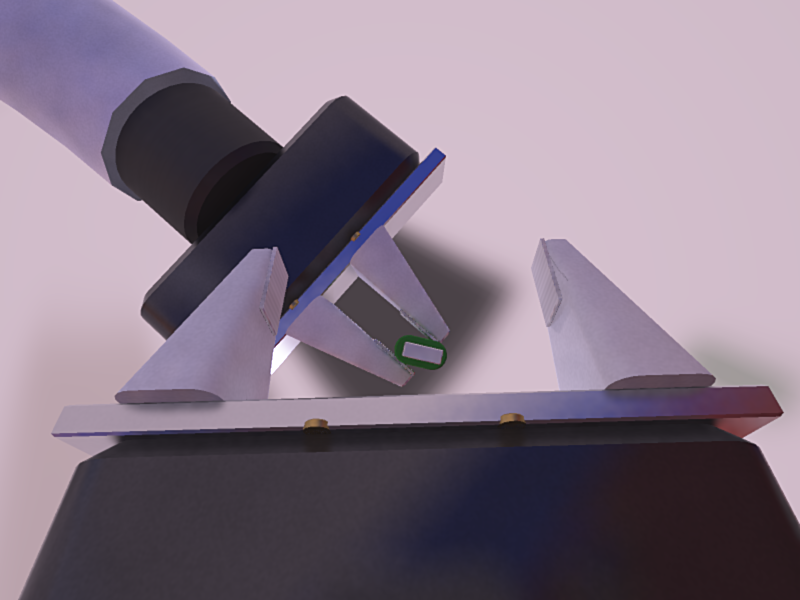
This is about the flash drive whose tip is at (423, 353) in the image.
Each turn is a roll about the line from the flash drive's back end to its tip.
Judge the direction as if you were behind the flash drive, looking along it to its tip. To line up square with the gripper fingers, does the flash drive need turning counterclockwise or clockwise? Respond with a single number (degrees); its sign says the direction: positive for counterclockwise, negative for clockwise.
+28
